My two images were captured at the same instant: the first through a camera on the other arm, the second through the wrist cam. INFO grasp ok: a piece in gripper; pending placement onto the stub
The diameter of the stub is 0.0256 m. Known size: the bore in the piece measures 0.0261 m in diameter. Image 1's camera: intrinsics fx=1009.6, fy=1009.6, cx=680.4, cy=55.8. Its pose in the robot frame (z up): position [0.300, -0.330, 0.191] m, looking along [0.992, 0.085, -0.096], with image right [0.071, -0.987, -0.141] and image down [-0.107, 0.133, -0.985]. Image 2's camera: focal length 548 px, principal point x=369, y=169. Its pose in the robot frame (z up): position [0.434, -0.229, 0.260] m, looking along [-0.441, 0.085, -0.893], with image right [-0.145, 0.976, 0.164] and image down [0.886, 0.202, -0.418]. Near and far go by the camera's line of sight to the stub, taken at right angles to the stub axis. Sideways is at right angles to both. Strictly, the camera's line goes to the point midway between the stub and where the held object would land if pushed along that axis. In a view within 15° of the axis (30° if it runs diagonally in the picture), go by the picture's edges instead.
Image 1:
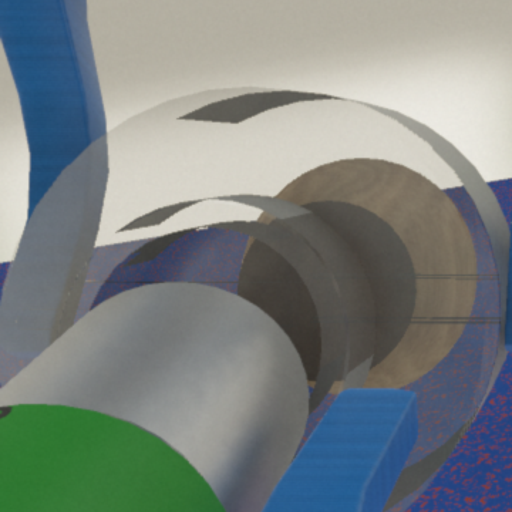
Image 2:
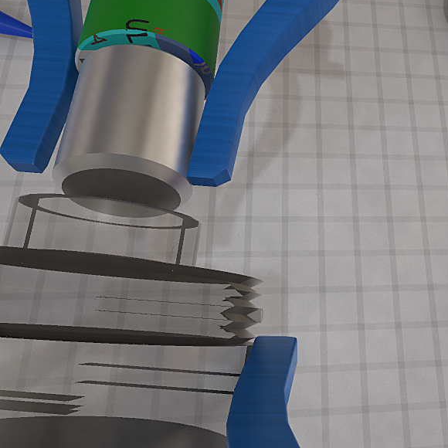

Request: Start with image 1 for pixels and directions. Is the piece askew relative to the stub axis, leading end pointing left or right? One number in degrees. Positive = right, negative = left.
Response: -13
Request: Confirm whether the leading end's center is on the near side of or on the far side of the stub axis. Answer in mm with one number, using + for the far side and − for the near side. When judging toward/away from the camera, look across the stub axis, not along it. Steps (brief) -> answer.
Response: Image 1: leading end at x=201, y=347, stub at x=187, y=391
Image 2: leading end at x=114, y=213, stub at x=123, y=195
Let g be the gap along the axis, d the offset away from image 1's camera, and s the offset to the right in image 1
s ≈ -1.6 mm
In image 1 it looks 4.3 mm out along the axis: 0.53 g - 0.85 d - 0.01 s = 4.3
In image 2 it looks 3.7 mm out along the axis: 0.91 g + 0.19 d + 0.38 s = 3.7
Solving: g = 5.1 mm, d = -1.8 mm
Final answer: -1.8
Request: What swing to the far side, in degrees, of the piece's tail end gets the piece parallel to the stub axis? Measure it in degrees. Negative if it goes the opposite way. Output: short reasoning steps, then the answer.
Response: Leading end at x=201, y=347
50 mm back along its center line: x=349, y=280
If it were straight, that would be at x=313, y=208
The difference has a component of 35.1 px to the far side
At about 6.2 px/mm, that's 35.1 / 6.2 = 5.7 mm
Its tail end leans asin(5.7 / 50) = 7° that way, so its leading end points to the near side
Final answer: -7
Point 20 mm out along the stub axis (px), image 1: x=246, y=313
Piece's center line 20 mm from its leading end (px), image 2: x=91, y=324
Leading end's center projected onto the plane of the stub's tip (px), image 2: x=118, y=189
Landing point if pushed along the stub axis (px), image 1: x=184, y=369
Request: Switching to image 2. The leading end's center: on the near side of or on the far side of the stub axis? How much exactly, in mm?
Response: Near side, 2.3 mm
